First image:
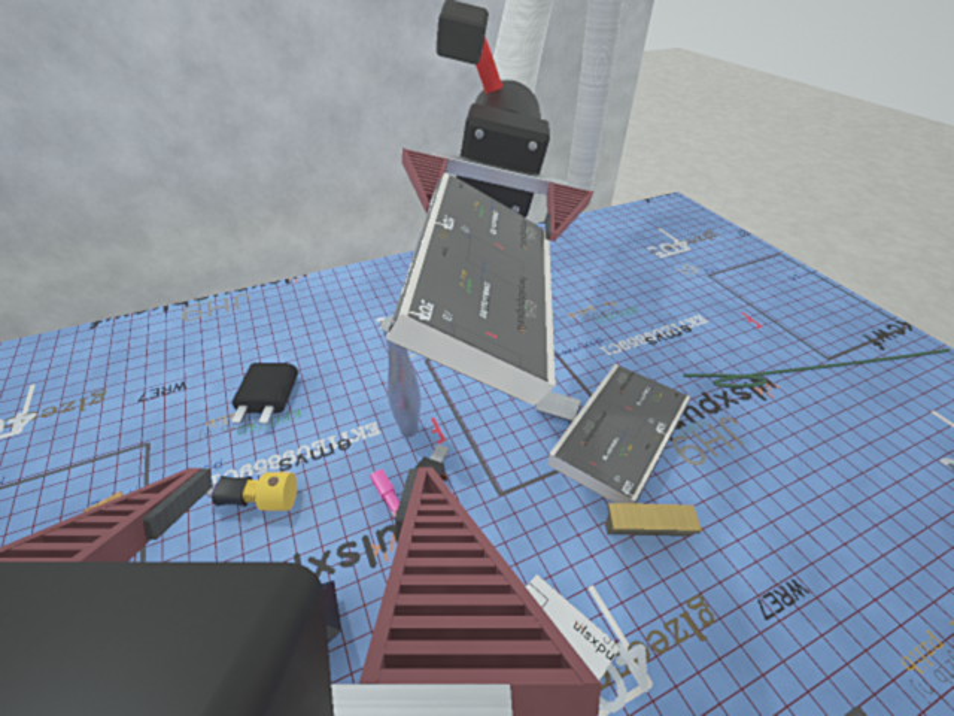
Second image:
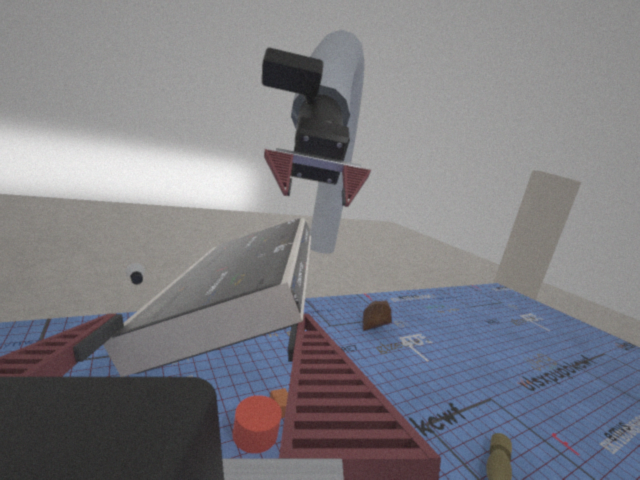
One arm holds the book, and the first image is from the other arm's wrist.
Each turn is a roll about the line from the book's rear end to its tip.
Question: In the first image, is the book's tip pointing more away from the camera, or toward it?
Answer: toward
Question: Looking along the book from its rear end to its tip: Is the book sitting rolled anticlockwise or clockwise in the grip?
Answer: anticlockwise
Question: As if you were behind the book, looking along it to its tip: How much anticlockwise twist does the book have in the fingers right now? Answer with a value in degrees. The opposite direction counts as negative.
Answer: 18.6
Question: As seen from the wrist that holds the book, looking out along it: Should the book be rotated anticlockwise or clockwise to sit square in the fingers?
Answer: clockwise
